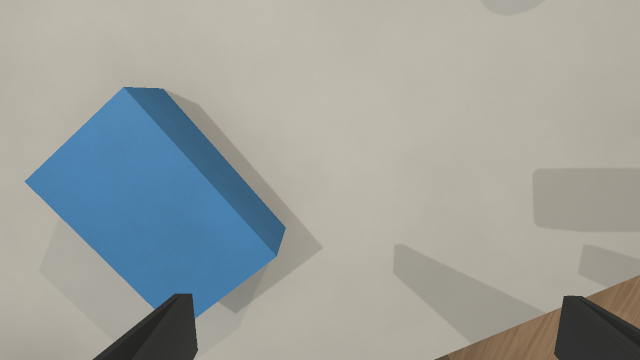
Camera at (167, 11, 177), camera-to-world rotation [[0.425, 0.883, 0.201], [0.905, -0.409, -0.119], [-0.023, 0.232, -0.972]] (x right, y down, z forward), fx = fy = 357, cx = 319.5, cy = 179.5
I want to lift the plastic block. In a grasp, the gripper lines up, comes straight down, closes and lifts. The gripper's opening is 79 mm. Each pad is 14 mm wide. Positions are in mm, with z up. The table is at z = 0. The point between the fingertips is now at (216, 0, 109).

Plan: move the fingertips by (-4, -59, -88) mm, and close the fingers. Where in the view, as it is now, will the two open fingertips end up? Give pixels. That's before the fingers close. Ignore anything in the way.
(151, 246) and (316, 246)

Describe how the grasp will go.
A finger hits the plastic block on the way in.
